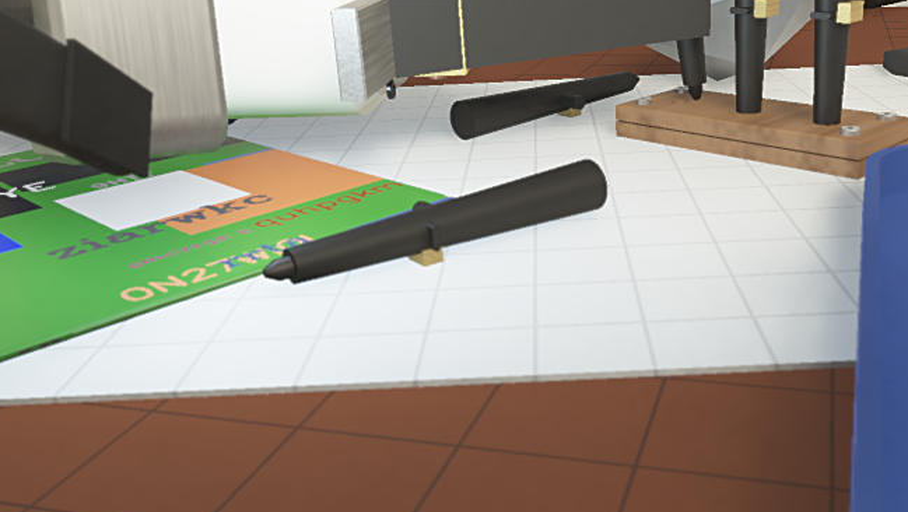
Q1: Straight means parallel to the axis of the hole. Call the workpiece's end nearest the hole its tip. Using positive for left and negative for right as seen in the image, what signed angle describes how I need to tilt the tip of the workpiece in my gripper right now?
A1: 6.9°

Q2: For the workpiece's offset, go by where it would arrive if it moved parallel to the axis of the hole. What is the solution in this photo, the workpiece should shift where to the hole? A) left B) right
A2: A

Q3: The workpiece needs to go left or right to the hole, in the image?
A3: Left
